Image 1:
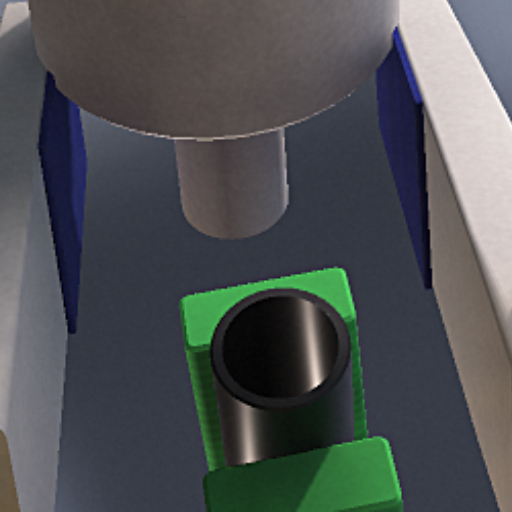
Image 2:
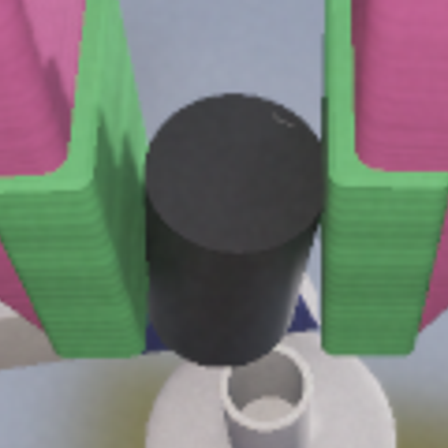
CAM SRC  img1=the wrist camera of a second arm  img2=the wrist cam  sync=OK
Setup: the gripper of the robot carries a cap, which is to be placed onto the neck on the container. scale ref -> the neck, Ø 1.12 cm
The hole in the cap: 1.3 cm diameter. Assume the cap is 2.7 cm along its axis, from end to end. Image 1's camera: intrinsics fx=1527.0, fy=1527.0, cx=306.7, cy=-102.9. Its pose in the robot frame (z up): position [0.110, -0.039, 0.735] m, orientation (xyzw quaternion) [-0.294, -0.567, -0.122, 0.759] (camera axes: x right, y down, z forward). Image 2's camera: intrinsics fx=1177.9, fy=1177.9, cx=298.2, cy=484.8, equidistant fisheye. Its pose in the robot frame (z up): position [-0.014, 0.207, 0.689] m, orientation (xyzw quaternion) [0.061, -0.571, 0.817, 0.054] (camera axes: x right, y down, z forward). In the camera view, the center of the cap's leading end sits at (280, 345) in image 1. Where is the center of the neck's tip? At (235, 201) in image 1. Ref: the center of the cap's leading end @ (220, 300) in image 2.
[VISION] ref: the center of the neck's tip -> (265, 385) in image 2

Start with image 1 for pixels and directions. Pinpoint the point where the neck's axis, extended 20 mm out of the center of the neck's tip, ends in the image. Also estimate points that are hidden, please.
(246, 327)
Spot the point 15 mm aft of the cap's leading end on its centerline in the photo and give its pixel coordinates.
(287, 418)
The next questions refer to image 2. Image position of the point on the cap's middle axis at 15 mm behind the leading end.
(228, 235)
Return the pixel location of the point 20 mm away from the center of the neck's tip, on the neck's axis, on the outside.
(260, 324)
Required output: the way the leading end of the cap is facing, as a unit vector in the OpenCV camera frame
[-0.11, 0.25, 0.96]
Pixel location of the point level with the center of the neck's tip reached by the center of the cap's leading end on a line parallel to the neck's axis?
(230, 359)
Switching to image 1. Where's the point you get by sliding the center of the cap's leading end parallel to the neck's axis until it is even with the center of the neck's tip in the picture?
(271, 225)
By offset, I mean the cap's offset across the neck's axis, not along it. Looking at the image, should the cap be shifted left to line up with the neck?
Yes
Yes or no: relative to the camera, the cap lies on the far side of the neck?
No
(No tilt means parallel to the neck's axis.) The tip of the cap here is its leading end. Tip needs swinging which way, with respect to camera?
Away from the camera.
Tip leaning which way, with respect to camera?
Toward the camera.
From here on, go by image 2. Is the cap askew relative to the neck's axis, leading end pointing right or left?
left
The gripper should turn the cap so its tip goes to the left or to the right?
So the tip goes to the right.
